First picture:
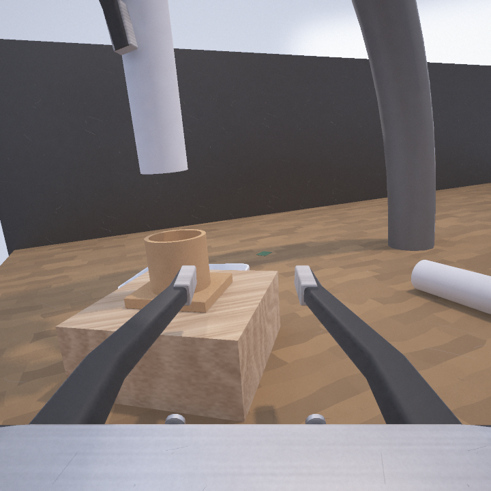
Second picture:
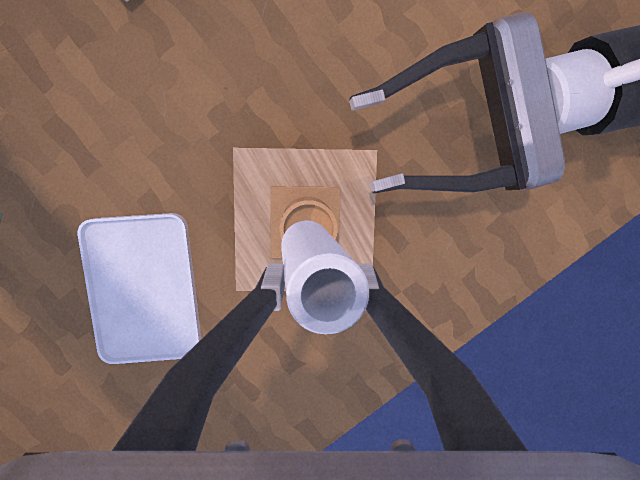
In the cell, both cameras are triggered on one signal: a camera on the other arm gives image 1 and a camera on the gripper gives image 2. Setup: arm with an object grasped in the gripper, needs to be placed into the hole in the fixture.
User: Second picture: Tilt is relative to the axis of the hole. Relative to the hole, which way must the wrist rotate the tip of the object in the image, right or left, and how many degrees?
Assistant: Right, 4 degrees

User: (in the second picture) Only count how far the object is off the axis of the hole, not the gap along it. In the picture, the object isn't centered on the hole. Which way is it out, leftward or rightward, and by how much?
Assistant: Leftward, 2.4 mm

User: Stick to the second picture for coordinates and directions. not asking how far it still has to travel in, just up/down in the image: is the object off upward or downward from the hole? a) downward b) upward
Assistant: a

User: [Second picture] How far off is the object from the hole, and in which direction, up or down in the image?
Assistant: 3.7 mm down

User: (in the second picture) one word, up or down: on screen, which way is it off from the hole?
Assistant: down
